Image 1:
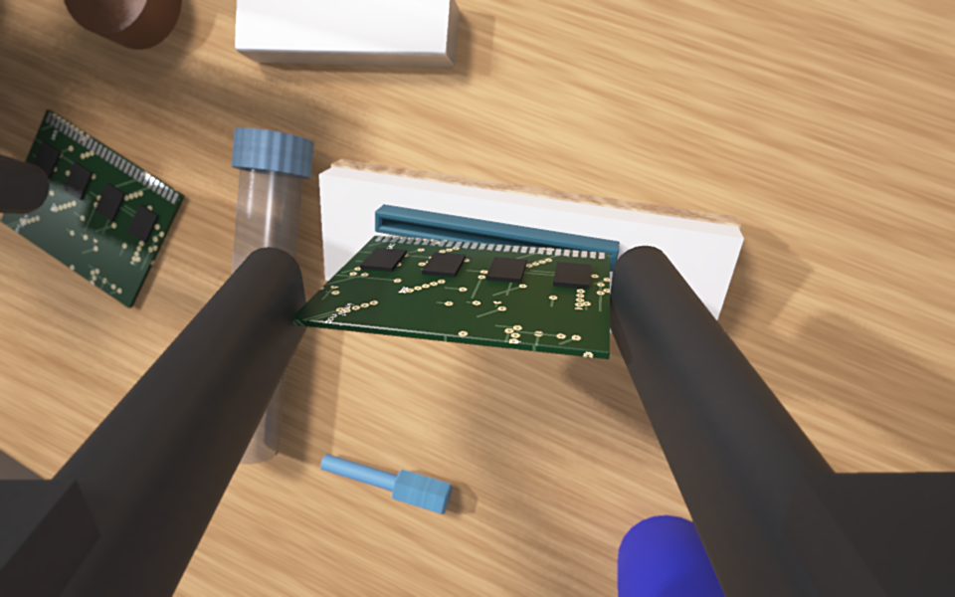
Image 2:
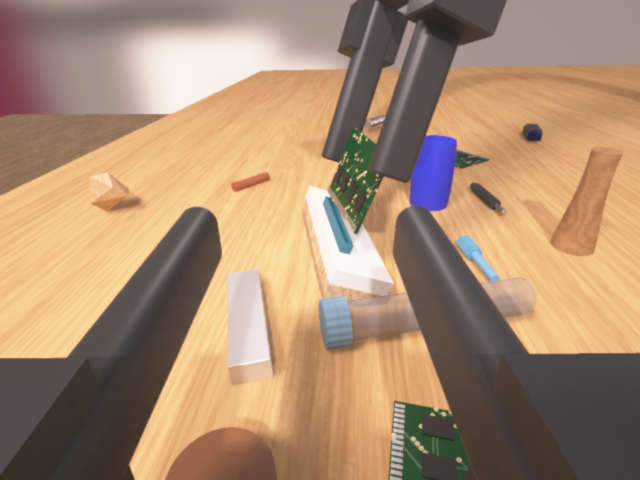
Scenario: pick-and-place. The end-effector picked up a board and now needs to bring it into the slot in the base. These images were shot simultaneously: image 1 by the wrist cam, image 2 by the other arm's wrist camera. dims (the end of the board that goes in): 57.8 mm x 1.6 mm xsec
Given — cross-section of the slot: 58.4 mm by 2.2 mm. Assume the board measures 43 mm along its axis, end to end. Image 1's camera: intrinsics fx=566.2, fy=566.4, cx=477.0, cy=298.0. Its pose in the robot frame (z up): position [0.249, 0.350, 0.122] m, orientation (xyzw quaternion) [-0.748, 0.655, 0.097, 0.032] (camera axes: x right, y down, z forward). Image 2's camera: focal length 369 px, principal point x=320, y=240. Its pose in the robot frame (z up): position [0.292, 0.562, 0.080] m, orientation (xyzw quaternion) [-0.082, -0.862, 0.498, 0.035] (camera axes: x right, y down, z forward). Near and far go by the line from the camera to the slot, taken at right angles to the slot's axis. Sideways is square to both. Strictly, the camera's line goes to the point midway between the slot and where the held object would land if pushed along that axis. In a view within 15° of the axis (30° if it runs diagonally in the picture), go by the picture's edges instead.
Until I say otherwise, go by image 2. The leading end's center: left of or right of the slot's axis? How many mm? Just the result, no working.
left, 0.2 mm
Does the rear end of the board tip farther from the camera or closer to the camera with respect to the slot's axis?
farther
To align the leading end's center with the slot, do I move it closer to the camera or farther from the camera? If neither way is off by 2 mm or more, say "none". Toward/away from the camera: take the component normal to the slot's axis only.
none
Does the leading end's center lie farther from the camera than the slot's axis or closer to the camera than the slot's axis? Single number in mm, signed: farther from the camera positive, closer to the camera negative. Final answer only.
0.1
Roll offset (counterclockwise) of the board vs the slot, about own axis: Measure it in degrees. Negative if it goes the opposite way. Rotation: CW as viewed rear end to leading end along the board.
5
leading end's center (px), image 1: x=487, y=246
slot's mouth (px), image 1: x=490, y=241
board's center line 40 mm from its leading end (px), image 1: x=446, y=328
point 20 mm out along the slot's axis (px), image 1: x=471, y=273
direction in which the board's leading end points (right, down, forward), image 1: [0.20, -0.45, 0.87]
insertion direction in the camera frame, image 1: [0.23, -0.45, 0.86]
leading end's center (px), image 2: x=340, y=211
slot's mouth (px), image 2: x=338, y=217
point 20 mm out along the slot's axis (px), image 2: x=351, y=186
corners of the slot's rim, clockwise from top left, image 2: x=328, y=197, x=331, y=198, x=350, y=242, x=346, y=241
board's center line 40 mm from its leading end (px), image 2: x=368, y=145
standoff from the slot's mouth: 4.1 mm
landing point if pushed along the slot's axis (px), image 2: x=337, y=217
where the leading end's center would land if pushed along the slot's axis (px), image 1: x=491, y=240
